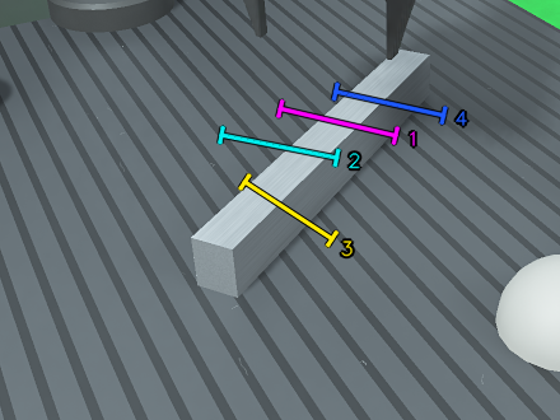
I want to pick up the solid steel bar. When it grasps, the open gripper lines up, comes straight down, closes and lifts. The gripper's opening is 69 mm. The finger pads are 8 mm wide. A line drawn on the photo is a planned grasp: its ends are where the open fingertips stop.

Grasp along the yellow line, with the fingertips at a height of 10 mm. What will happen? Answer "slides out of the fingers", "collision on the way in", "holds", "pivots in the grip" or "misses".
pivots in the grip
